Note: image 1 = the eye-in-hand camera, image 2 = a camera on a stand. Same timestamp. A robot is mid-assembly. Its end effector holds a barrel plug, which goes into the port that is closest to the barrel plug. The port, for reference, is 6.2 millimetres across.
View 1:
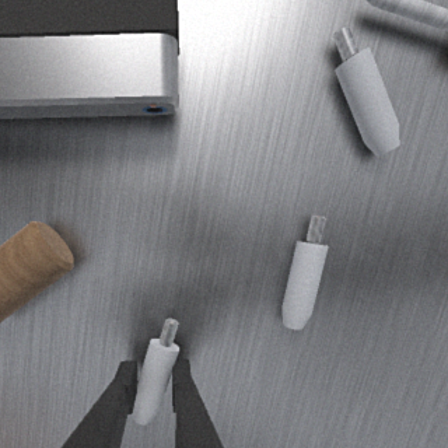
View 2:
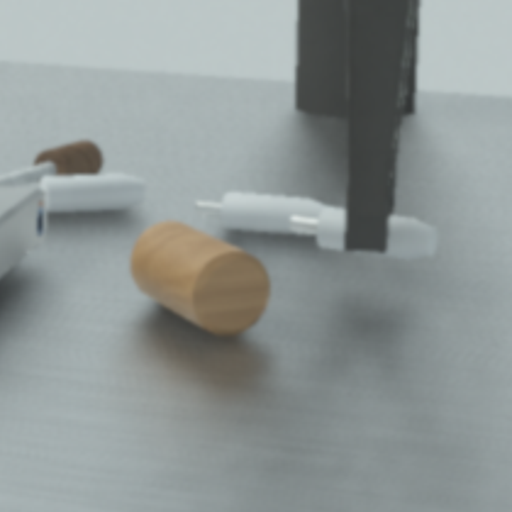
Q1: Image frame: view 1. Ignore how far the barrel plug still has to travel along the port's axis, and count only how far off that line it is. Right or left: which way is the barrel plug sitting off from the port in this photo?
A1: right
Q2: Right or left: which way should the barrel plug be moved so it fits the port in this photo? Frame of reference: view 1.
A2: left
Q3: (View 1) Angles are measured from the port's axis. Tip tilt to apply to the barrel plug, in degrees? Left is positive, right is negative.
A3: +18°
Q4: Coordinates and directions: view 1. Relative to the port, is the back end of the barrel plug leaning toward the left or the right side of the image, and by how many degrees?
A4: Toward the left side, 18 degrees
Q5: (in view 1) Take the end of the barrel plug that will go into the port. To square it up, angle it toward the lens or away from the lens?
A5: Away from the lens
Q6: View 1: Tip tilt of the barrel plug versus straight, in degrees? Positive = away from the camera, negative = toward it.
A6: -2°
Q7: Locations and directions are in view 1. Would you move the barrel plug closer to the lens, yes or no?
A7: No
